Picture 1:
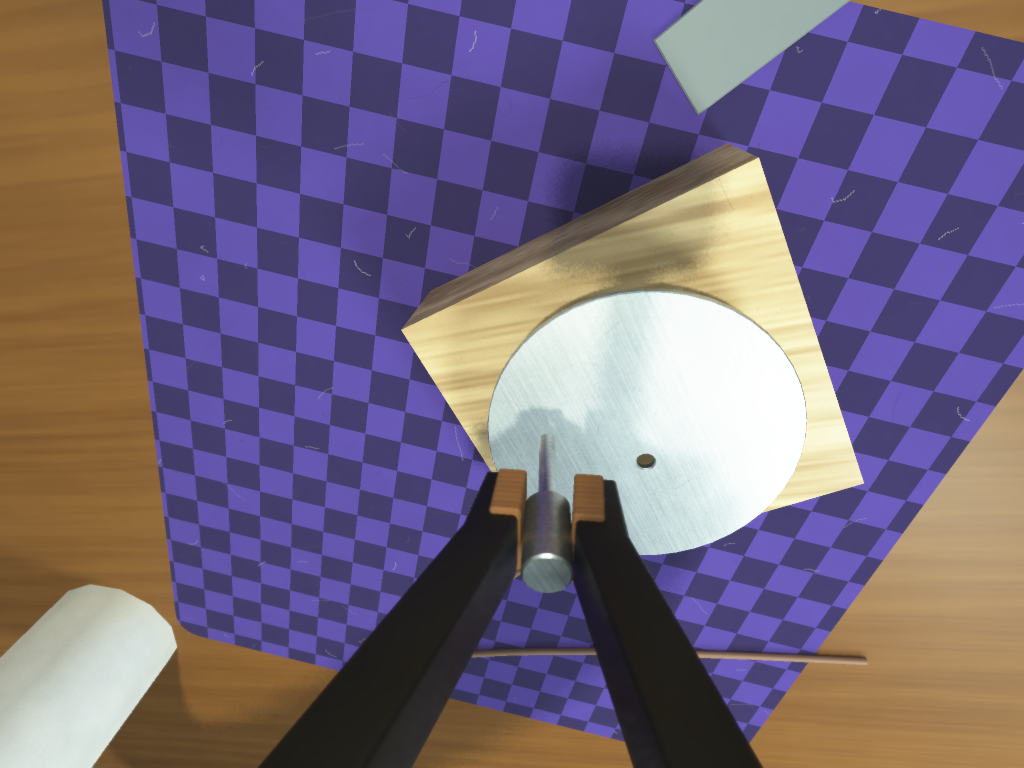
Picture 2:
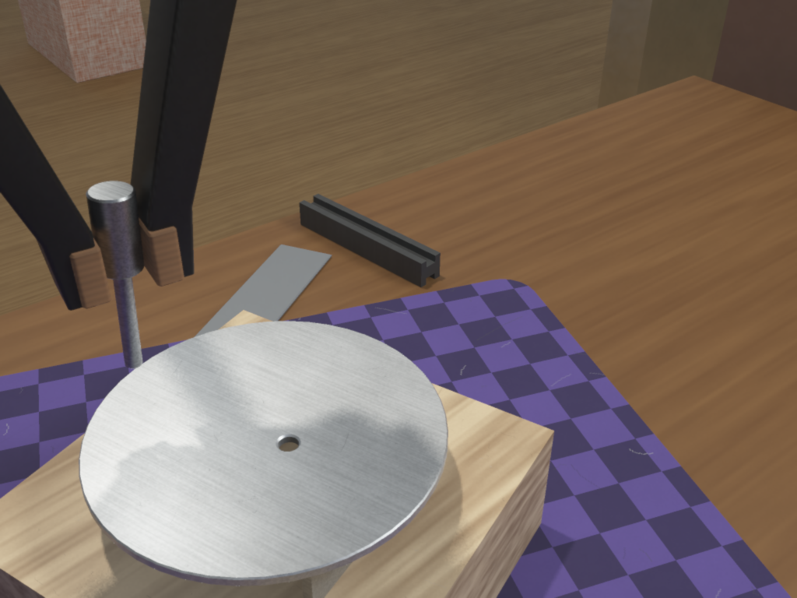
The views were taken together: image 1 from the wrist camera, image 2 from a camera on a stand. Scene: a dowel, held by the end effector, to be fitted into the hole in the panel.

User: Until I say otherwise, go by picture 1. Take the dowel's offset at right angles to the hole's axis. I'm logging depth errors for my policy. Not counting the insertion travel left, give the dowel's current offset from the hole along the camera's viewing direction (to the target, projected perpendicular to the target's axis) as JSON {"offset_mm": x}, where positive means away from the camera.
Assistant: {"offset_mm": -25.5}

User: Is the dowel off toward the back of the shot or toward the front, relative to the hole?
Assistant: Toward the front

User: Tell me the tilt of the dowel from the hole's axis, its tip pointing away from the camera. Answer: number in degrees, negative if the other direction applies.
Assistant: 0

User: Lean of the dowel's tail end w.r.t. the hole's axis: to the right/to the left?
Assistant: Right

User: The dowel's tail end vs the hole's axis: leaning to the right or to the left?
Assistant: Right
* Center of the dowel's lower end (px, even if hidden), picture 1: x=547, y=439
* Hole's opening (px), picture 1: x=645, y=461
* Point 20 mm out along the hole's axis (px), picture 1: x=651, y=500
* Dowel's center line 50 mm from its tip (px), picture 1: x=547, y=575
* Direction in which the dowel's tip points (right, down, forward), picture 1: [0.06, -0.47, 0.88]
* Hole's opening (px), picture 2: x=288, y=442
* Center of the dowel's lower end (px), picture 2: x=134, y=364
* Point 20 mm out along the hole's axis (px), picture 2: x=283, y=386
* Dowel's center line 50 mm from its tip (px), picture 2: x=110, y=190
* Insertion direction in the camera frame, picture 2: [0.00, 0.82, 0.57]
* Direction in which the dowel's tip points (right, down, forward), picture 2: [-0.06, 0.84, 0.54]
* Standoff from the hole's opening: 24.6 mm
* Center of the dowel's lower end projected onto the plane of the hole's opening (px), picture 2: x=149, y=434
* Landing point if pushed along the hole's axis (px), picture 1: x=552, y=396

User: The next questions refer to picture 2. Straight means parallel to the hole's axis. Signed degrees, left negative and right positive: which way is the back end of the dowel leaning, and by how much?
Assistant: +4°

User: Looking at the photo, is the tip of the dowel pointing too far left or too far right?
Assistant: It's pointing too far left.
